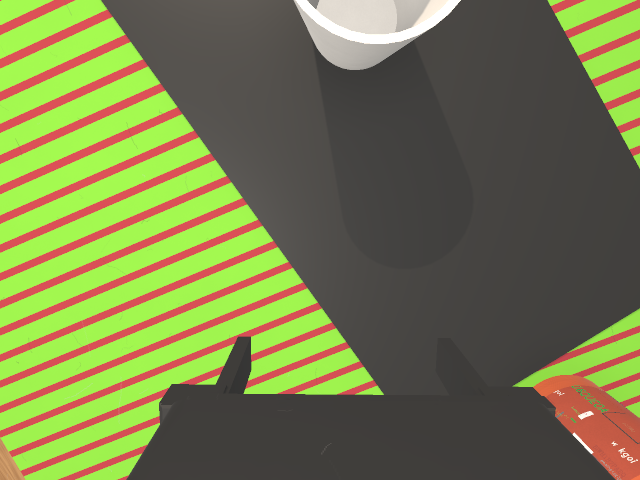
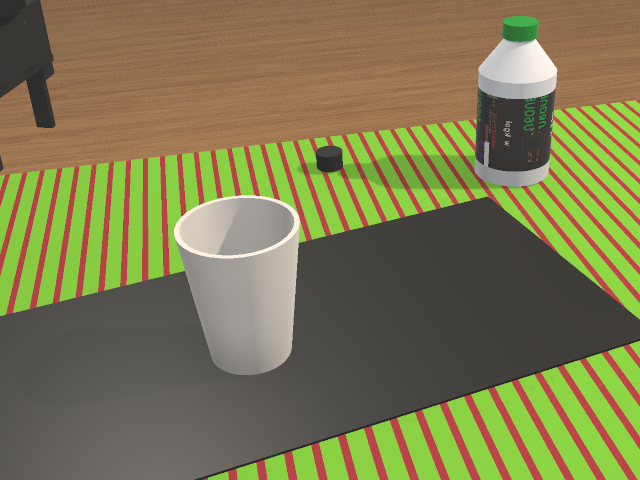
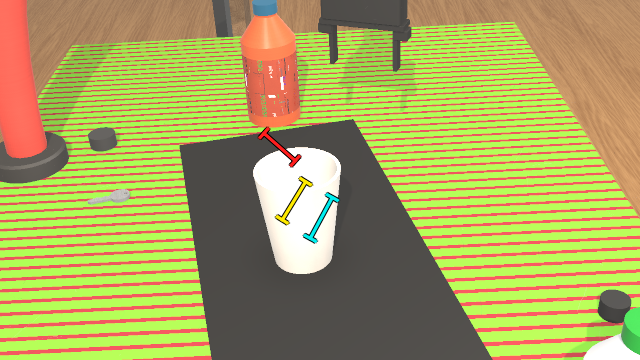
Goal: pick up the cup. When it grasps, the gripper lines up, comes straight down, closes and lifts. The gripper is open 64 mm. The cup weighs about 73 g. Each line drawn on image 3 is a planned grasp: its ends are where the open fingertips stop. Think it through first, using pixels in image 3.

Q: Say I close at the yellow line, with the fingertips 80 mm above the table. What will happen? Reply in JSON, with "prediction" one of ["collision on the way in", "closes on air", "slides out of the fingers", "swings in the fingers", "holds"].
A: Open fingertips: [282, 219] and [305, 181]
Way in: clear.
The fingers overlap it by 20 mm from their tips.
Width at the pads: 5 mm
Once gripped, the pads press on it head-on.
Weight: about 73 g
Center of mass: [300, 216], 37 mm horizontally from the middle of where it's gripped
The pads can hold that.
Answer: {"prediction": "holds"}
